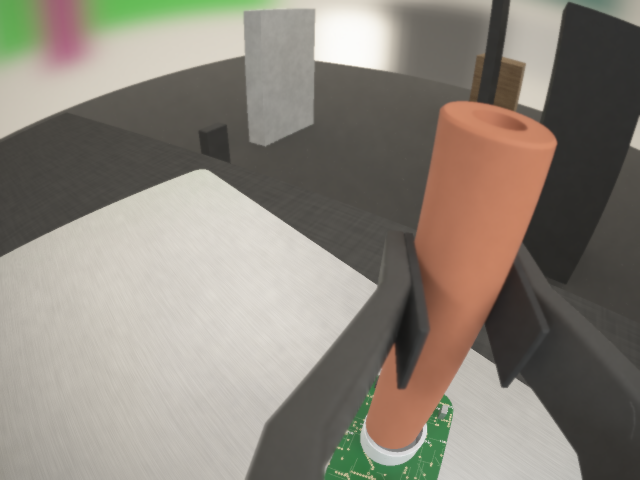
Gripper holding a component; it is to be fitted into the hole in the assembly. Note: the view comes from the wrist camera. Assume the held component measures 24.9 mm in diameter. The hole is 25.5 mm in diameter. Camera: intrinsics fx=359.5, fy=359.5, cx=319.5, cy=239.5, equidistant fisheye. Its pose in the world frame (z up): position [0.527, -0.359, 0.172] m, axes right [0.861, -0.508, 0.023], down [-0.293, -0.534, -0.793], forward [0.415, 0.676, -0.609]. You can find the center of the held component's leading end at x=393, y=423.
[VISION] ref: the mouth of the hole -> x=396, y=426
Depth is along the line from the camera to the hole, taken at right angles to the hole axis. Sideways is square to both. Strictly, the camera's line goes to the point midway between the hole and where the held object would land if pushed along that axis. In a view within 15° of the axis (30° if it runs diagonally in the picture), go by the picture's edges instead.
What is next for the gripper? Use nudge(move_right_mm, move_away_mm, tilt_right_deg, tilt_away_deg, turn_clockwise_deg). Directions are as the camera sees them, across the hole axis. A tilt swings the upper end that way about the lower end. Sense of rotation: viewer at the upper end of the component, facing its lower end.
nudge(1.8, 0.3, 0, 0, 0)

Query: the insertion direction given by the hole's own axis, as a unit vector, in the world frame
[0.00, 0.00, -1.00]

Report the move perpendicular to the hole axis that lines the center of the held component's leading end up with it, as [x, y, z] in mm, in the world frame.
[1.1, -1.5, 0.0]

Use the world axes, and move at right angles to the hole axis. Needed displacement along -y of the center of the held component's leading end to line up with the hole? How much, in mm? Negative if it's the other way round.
1.5

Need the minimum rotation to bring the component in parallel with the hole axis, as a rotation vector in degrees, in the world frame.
[0, 0, 0]

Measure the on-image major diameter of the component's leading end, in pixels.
54

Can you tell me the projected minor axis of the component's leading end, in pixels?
48

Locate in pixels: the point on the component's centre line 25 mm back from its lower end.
x=404, y=399

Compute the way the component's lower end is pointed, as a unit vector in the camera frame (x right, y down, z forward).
[-0.02, 0.79, 0.61]

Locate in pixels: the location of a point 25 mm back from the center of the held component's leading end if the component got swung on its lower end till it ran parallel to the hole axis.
x=404, y=399

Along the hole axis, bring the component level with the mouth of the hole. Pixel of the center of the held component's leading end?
x=392, y=425
